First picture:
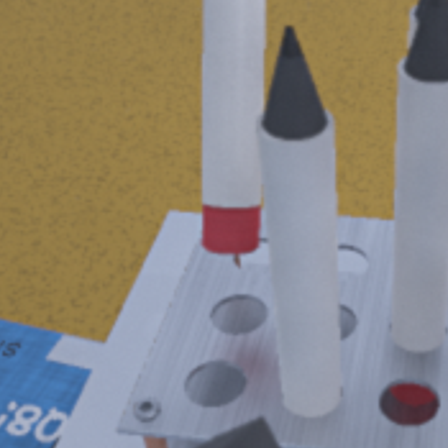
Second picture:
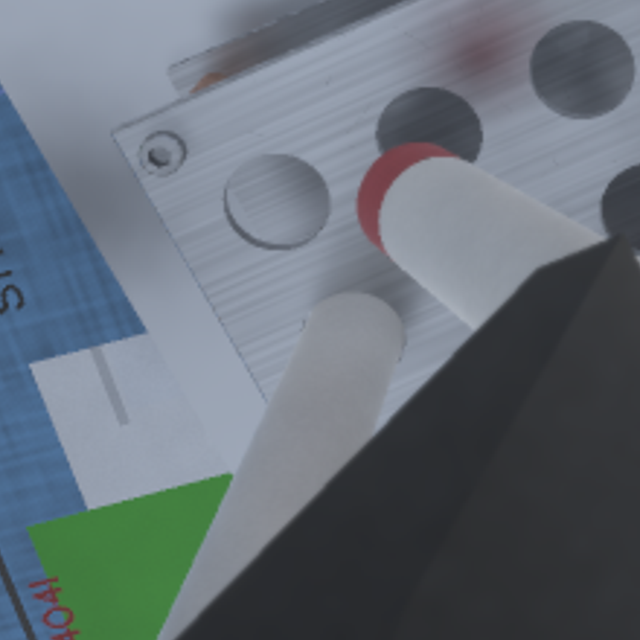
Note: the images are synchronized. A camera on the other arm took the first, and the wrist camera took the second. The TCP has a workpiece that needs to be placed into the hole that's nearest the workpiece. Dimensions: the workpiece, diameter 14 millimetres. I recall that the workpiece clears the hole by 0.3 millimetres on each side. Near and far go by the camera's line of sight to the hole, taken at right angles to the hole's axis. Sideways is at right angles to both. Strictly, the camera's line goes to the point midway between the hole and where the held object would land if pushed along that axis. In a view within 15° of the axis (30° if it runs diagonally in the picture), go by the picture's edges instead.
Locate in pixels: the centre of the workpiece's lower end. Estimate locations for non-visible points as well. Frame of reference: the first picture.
[230, 249]
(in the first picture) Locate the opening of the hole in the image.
[239, 314]
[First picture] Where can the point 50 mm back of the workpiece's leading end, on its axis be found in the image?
[233, 39]
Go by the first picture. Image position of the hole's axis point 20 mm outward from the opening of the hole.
[231, 256]
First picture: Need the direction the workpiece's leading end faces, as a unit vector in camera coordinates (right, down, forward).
[-0.06, 0.98, 0.21]
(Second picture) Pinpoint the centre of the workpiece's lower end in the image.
[410, 197]
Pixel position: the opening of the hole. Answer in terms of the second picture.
[429, 136]
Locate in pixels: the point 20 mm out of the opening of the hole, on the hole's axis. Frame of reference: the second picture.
[401, 202]
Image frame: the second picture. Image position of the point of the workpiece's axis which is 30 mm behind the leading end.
[486, 249]
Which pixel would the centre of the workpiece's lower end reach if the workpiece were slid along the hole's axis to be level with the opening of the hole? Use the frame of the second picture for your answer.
[438, 129]
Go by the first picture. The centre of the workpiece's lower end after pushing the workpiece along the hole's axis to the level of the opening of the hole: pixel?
[239, 309]
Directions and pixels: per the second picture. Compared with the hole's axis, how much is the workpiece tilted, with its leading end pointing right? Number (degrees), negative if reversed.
-18.7
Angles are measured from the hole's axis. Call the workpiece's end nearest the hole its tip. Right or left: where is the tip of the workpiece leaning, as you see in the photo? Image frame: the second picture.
left
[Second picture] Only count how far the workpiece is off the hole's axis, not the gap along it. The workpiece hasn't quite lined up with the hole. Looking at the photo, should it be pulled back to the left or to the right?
It should be pulled back to the left.
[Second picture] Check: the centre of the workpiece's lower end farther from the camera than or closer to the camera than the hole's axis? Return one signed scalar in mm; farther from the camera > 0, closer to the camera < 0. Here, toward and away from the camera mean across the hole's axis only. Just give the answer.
-1
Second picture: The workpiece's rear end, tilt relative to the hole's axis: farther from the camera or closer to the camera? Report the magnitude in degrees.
Closer, 22.9°
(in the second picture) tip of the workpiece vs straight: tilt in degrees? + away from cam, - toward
+22.9°
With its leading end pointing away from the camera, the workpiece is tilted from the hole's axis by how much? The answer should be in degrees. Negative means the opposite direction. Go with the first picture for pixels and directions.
-28.2
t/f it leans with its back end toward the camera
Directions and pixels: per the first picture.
false
